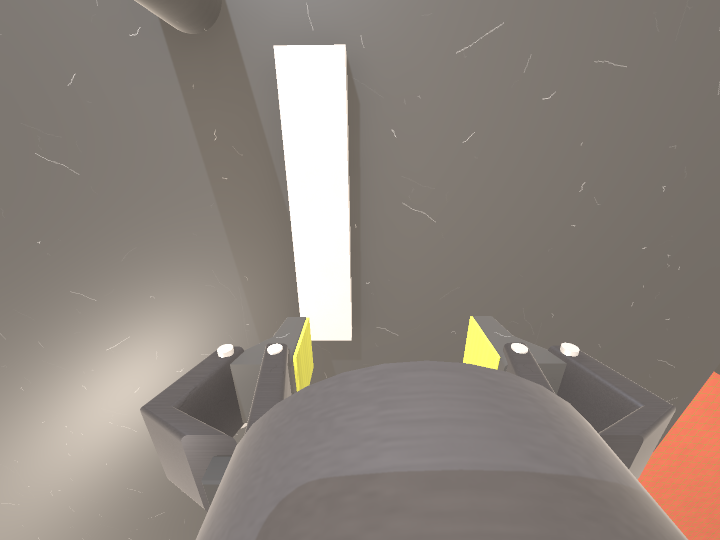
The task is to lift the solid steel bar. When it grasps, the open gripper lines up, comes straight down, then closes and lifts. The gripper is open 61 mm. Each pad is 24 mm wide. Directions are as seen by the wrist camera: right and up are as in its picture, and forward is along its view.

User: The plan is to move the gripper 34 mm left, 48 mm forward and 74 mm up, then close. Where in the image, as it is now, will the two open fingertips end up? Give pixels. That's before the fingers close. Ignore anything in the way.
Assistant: (266, 189) and (374, 188)

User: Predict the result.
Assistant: It's held firmly, and lifts cleanly.
